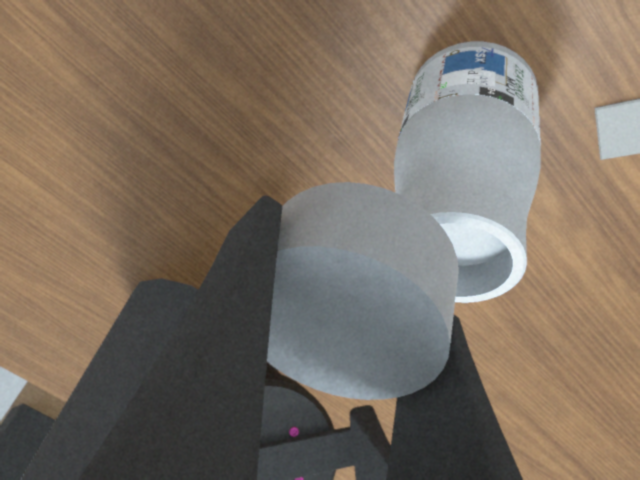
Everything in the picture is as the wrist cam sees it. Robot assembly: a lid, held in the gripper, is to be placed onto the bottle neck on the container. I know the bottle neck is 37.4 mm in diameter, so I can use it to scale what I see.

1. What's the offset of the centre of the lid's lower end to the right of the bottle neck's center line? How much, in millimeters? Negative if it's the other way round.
-23
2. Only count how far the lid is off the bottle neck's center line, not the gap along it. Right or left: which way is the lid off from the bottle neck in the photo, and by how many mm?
Left, 23 mm
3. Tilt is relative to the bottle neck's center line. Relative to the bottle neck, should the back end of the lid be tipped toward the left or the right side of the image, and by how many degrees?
Toward the right side, 2 degrees
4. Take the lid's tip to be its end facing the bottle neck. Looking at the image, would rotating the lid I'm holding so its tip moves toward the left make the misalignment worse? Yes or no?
No
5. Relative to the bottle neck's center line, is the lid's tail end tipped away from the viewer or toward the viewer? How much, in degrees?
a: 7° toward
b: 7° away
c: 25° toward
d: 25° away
a
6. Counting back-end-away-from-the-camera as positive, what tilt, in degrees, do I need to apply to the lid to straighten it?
7 degrees
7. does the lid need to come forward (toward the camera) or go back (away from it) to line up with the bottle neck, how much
back, 23 mm
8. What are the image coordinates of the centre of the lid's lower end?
[359, 262]
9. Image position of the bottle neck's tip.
[454, 262]
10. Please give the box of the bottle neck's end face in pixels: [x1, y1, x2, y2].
[390, 216, 523, 302]
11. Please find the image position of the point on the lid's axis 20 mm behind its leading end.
[337, 329]
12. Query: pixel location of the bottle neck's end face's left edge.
[390, 251]
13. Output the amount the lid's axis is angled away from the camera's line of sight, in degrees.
43°
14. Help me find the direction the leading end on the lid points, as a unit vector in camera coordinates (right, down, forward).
[0.27, -0.62, 0.74]
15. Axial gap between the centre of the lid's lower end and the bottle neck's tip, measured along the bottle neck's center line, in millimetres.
25 mm
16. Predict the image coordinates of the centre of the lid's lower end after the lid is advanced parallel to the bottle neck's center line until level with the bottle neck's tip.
[378, 187]
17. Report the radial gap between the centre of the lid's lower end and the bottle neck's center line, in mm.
33 mm
